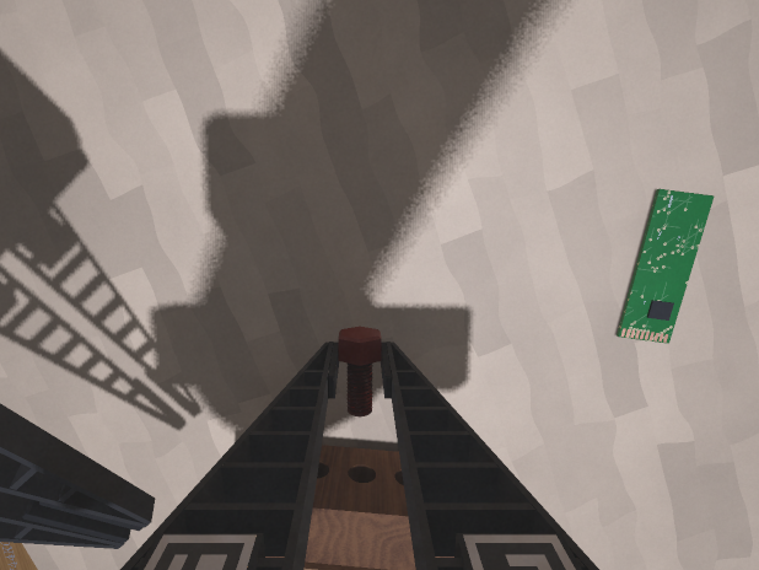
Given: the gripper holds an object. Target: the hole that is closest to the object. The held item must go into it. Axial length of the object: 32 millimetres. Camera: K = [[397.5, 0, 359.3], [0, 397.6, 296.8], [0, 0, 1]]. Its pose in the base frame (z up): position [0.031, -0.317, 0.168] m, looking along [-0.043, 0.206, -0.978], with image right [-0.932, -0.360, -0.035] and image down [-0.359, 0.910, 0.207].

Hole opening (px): (361, 473)
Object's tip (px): (359, 410)
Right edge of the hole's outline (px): (376, 474)
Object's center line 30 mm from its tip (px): (359, 337)
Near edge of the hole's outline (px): (361, 482)
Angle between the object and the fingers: 93°
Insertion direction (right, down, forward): [-0.07, 0.97, 0.21]
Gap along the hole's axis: 28 mm
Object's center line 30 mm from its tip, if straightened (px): (365, 337)
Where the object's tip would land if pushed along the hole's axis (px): (354, 474)
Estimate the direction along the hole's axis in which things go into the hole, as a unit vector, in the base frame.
[-0.29, 0.96, 0.00]
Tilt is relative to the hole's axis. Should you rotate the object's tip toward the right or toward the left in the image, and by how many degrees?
Toward the left, 4°
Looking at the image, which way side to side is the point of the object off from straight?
Right
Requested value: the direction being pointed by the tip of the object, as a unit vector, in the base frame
[-0.36, 0.93, -0.01]
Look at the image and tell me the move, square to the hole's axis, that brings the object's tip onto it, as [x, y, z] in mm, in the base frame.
[-2.8, -0.8, -0.8]
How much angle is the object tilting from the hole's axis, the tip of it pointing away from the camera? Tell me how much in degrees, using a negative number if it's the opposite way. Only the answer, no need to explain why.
+1
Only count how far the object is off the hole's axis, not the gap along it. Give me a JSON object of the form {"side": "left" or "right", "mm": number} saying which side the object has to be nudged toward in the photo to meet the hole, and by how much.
{"side": "right", "mm": 3}
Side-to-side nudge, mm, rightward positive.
3 mm
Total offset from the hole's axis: 3 mm
